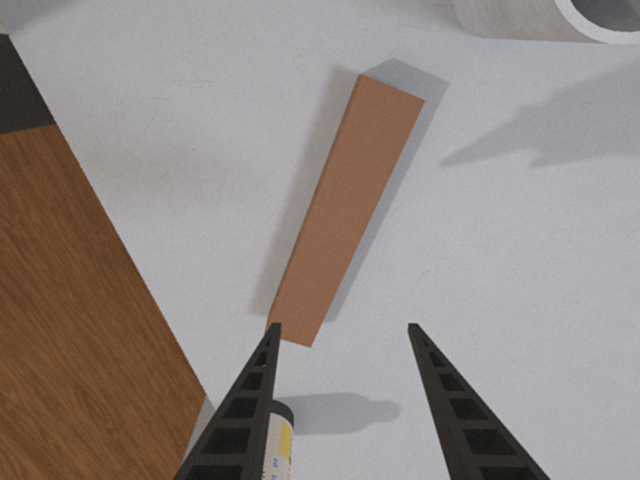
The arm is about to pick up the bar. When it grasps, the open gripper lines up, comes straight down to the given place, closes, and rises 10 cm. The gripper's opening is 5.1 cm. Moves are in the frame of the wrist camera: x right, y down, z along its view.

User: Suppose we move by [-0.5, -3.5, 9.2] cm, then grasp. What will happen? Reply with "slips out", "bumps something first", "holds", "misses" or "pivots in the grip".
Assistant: misses
